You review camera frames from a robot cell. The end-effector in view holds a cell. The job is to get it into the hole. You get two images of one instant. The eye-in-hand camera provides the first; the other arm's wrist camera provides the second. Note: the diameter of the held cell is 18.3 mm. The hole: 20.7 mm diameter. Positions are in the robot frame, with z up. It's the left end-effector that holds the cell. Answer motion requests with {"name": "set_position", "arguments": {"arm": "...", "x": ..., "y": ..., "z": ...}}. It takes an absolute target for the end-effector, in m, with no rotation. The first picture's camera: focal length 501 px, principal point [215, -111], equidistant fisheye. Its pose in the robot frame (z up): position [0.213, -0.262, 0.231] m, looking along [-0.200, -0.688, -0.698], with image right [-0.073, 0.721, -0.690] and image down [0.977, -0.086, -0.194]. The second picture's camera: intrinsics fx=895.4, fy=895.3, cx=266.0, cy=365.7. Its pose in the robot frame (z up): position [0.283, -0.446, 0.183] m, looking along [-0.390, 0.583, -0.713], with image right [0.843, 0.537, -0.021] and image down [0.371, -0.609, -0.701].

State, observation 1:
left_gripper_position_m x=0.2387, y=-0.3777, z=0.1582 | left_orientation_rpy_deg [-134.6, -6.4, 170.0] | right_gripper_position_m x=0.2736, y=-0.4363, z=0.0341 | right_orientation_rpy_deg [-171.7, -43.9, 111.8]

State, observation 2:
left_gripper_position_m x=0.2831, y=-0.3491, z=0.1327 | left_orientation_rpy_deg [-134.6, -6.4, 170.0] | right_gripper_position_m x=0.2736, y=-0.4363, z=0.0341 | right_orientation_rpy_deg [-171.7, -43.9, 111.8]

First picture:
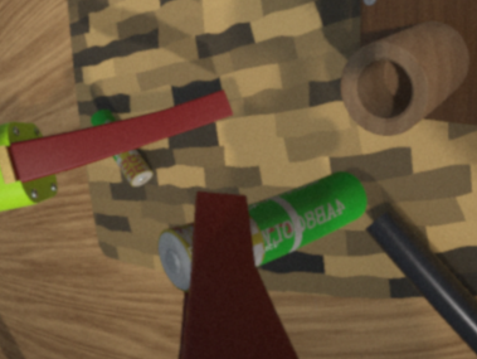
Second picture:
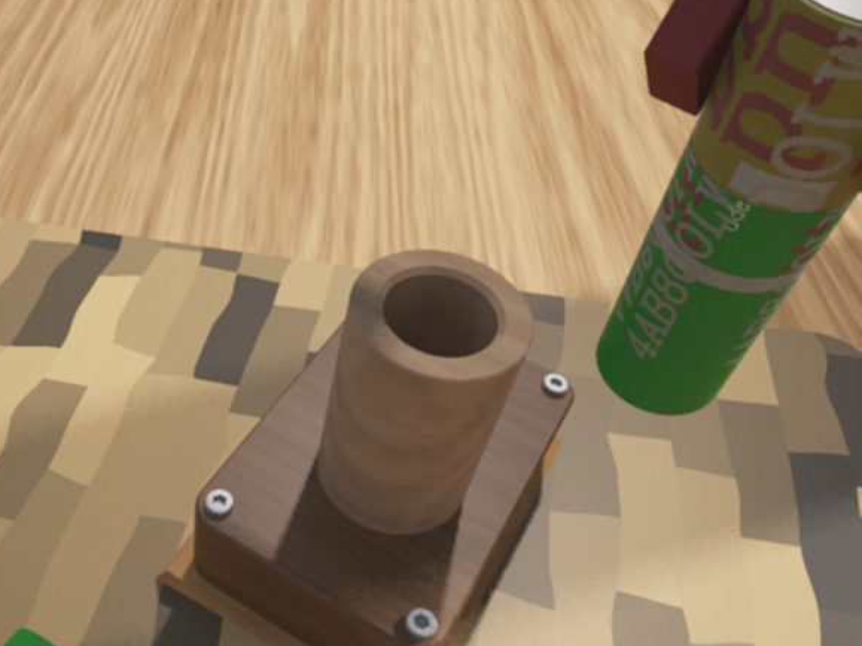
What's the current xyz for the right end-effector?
x=0.2736, y=-0.4363, z=0.0341

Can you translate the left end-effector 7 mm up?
{"name": "set_position", "arguments": {"arm": "left", "x": 0.2831, "y": -0.3491, "z": 0.1397}}

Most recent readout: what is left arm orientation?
[-134.6, -6.4, 170.0]
